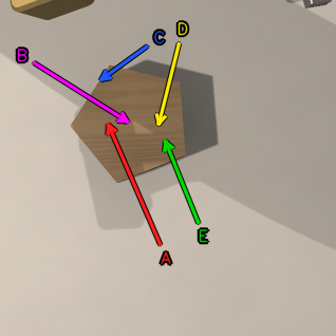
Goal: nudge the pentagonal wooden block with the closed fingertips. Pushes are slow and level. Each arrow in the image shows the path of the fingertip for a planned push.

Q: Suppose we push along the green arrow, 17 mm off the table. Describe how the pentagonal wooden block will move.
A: It slides, and turns counterclockwise by about 15° (seen from above).

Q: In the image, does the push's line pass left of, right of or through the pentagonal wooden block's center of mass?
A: Right of it

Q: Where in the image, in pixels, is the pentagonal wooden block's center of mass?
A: [133, 124]

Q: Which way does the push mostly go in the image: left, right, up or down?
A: up

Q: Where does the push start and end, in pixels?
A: From [198, 222] to [165, 141]
